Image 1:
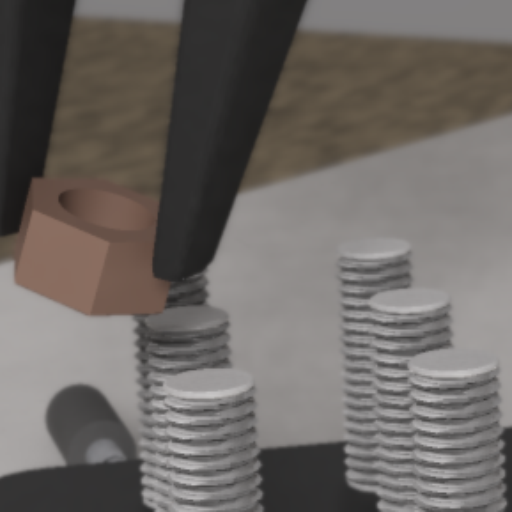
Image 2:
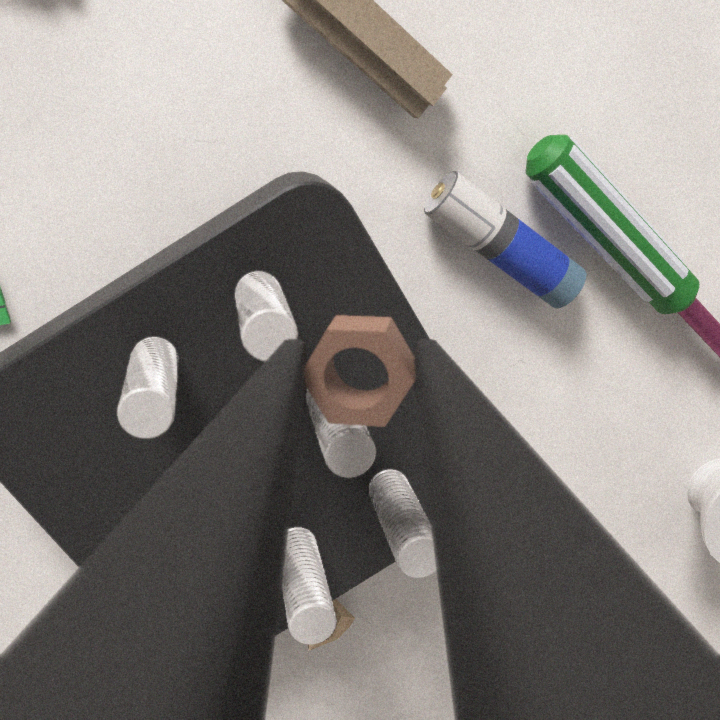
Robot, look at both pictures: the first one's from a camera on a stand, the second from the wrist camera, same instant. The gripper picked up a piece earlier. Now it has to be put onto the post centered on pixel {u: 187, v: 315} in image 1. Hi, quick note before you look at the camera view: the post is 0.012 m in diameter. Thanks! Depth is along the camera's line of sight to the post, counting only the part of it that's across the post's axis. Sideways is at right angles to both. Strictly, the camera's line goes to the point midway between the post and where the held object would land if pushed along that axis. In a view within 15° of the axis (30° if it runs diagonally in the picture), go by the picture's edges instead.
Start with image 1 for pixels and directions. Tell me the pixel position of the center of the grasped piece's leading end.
(86, 282)

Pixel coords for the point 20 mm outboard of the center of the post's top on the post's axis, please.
(179, 171)

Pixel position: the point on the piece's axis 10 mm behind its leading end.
(106, 210)

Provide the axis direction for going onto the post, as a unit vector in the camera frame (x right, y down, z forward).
[0.05, 1.00, 0.08]

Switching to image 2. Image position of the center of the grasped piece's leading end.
(364, 361)

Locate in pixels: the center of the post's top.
(350, 455)

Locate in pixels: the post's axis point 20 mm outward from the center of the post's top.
(368, 498)

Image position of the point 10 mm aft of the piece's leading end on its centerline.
(356, 378)

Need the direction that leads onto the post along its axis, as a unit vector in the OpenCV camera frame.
[-0.19, -0.33, 0.93]

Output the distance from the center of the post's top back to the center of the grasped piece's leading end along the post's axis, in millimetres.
11

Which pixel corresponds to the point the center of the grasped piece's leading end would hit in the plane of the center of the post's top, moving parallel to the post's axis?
(354, 345)

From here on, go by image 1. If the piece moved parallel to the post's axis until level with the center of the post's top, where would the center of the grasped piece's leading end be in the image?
(91, 365)

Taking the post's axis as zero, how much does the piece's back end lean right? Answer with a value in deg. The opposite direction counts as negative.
+17

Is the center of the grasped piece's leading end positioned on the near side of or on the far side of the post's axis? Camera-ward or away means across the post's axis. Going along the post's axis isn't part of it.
Near side

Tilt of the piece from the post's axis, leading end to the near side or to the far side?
Far side
